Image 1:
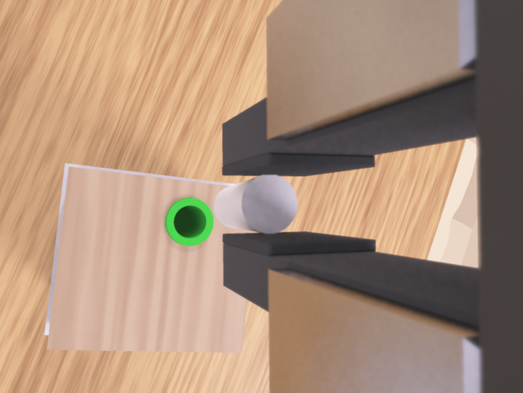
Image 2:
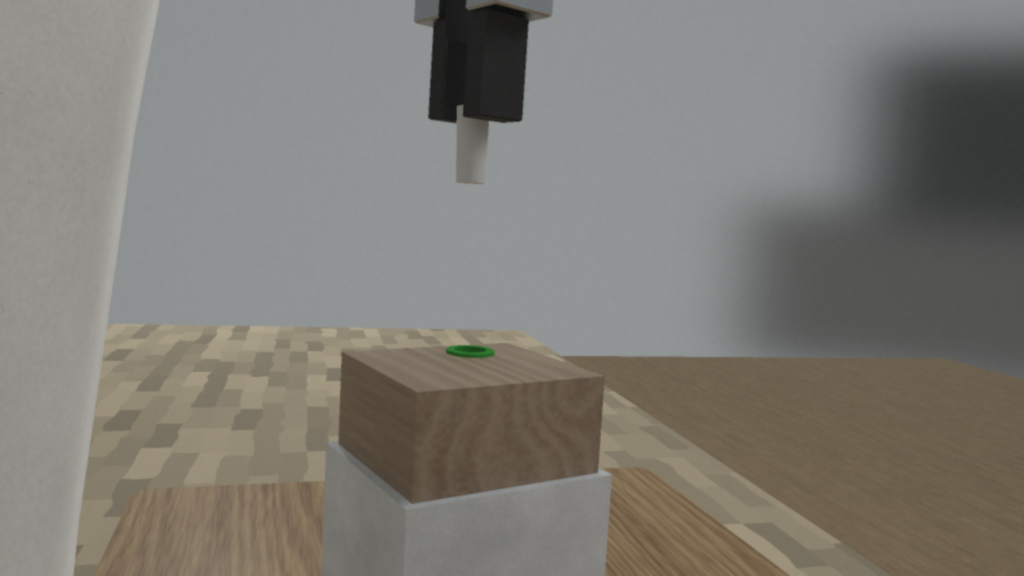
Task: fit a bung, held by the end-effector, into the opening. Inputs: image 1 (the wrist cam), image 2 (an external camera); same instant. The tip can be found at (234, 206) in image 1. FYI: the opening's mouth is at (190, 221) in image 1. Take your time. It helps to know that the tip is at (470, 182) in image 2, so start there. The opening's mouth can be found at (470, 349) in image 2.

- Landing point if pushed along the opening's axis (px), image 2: (461, 346)
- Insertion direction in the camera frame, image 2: [-0.06, 0.99, 0.10]

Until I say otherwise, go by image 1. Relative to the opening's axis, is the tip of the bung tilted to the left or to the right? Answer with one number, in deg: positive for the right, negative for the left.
0
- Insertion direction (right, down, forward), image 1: [-0.31, 0.01, 0.95]
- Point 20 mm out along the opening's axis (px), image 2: (472, 306)
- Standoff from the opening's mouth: 75.8 mm
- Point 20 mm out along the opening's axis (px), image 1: (198, 223)
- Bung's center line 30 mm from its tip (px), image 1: (264, 204)
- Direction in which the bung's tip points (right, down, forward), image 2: [-0.04, 1.00, 0.07]
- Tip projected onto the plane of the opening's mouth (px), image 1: (190, 205)

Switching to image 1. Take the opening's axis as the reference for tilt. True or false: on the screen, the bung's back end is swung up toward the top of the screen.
True

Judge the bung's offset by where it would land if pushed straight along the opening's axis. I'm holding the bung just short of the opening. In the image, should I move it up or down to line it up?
down

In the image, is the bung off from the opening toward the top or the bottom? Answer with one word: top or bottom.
top
